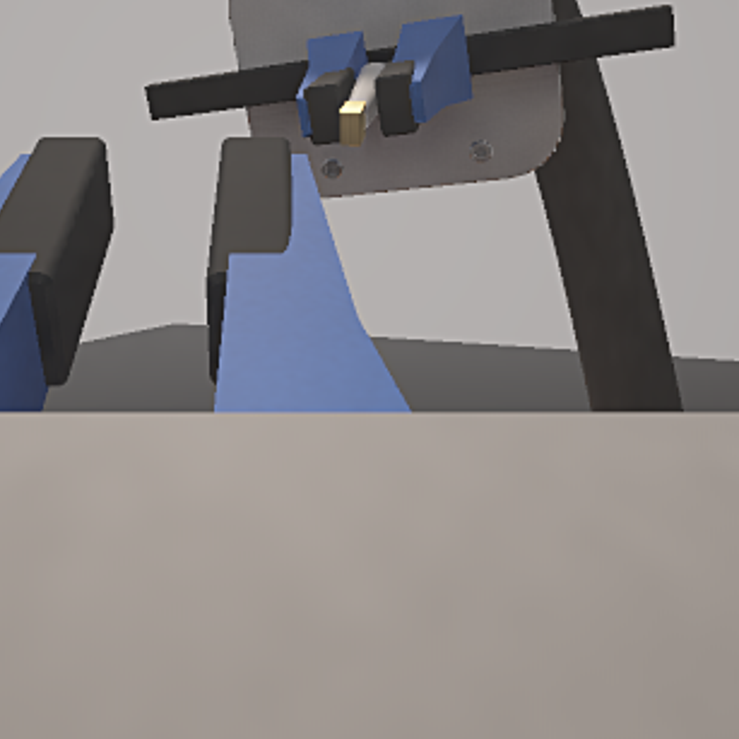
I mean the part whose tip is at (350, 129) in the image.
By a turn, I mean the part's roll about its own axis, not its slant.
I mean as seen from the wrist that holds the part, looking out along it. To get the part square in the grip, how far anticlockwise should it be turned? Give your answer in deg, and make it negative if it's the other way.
-9.4
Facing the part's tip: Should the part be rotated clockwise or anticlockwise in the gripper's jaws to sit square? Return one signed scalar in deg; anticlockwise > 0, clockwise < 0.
9.4
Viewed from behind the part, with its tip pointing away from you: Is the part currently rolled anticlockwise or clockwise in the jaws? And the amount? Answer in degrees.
9.4° anticlockwise
